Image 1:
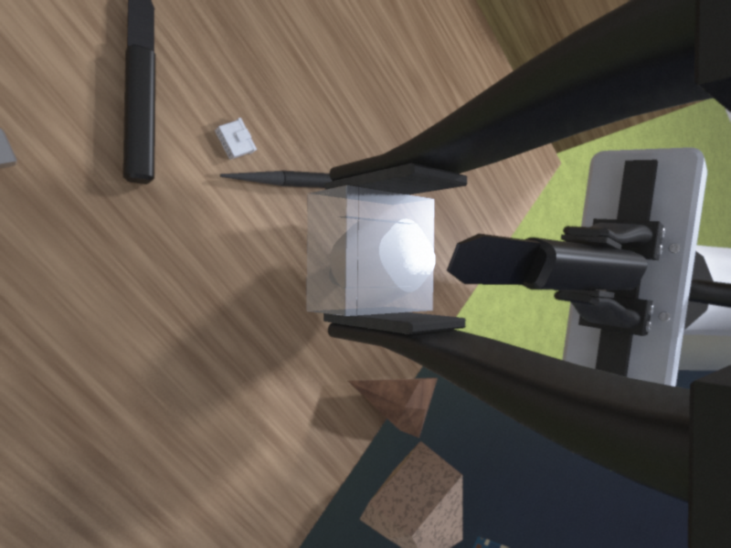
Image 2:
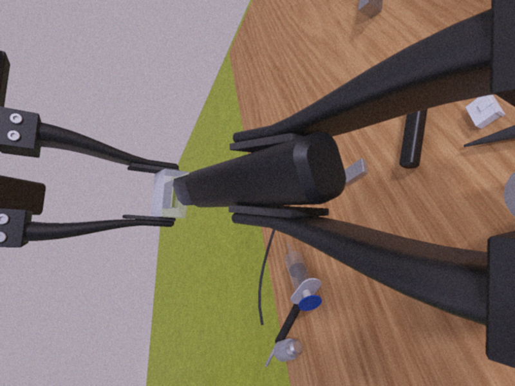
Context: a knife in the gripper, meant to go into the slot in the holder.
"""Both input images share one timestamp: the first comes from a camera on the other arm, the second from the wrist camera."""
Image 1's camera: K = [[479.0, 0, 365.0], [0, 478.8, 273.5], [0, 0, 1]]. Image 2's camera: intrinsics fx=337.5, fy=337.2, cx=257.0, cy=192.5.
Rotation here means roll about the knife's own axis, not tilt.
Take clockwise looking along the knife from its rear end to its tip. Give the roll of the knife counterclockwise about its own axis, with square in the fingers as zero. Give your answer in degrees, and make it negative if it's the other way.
20

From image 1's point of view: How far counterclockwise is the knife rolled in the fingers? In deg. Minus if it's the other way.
-20

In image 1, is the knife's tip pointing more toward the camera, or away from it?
Toward

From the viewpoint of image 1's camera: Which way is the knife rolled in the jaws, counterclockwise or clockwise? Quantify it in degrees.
20° clockwise
